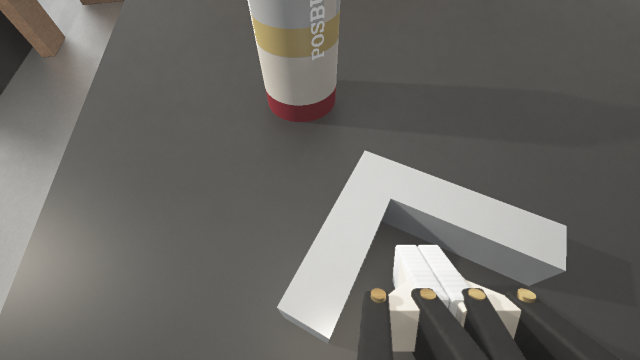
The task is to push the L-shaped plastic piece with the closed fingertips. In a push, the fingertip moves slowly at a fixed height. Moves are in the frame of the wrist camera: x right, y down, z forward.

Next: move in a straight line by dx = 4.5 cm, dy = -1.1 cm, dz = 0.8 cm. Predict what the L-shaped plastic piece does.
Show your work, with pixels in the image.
The push goes from (414, 263) to (508, 233).
In the image, it goes mostly right.
The center of mass is at (402, 230). Projected to the push's height, it's at (405, 224).
The push's line passes below the center of mass.
Pushing right, below the center of mass, turns it counterclockwise.
Answer: It slides, and turns counterclockwise by about 15° (seen from above).
